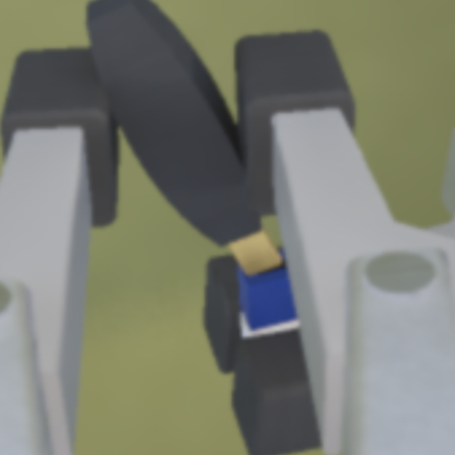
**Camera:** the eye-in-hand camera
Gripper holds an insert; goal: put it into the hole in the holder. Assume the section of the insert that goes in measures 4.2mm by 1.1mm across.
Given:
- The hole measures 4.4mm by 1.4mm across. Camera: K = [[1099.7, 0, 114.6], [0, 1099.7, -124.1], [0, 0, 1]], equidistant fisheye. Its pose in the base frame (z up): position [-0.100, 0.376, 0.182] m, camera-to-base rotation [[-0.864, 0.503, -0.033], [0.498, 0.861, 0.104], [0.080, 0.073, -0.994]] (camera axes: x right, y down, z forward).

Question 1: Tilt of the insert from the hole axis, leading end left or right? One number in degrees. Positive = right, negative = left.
20.7
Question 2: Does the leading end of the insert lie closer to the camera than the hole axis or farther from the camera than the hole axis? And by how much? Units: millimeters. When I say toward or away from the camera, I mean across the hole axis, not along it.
Closer, 0.9 mm
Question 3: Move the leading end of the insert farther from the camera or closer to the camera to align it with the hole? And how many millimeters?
Farther, 0.9 mm
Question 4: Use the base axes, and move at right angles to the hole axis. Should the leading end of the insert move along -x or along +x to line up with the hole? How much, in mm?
-x, 1.2 mm
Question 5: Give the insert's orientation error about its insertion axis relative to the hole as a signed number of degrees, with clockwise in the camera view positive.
11.0°
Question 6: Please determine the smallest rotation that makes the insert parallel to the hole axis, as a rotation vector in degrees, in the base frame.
[-7, -4, -19]
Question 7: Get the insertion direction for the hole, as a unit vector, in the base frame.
[0.35, 0.88, -0.33]
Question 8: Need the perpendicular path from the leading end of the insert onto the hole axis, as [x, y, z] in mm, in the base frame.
[-1.2, 0.3, -0.6]
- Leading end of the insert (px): (264, 266)
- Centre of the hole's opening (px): (274, 266)
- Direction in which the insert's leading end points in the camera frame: [0.45, 0.83, 0.33]
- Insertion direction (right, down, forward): [0.11, 0.91, 0.40]
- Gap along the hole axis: 0.9 mm
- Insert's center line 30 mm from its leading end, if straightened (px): (252, 29)
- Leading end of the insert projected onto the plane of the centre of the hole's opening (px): (264, 272)
